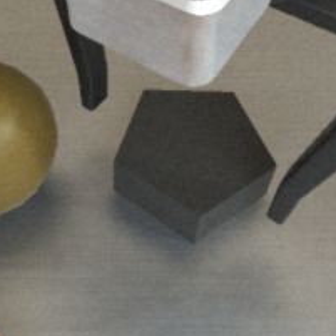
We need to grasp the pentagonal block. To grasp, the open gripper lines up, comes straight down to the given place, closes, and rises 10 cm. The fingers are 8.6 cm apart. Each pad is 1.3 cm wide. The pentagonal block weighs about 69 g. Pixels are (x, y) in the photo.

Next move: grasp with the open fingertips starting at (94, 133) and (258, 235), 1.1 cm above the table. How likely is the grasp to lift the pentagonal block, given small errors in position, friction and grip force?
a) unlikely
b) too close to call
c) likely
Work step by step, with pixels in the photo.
Way in: clear.
The fingers overlap it by 1.3 cm from their tips.
Width at the pads: 5.5 cm
Once gripped, the pads press on it about 20° from head-on.
Weight: about 69 g
Center of mass: (190, 156), 1.6 cm horizontally from the middle of where it's gripped
The pads can hold that.
Answer: c
